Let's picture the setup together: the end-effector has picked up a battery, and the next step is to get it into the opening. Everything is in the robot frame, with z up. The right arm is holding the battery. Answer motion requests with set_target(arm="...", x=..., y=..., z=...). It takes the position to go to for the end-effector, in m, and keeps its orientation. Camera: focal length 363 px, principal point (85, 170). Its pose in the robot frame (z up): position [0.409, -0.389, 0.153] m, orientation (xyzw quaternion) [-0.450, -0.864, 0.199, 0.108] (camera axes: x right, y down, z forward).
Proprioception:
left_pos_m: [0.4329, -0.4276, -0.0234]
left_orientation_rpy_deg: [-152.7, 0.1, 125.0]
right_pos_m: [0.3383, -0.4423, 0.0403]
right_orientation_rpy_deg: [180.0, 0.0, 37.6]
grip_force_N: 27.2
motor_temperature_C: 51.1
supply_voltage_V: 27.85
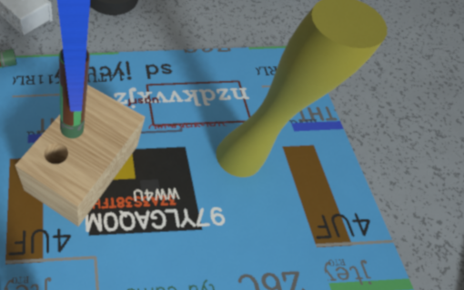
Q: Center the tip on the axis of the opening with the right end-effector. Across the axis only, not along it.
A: set_target(arm="right", x=0.3447, y=-0.4479, z=0.0403)
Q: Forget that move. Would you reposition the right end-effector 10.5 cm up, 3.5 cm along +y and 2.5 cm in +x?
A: set_target(arm="right", x=0.3633, y=-0.4073, z=0.1453)
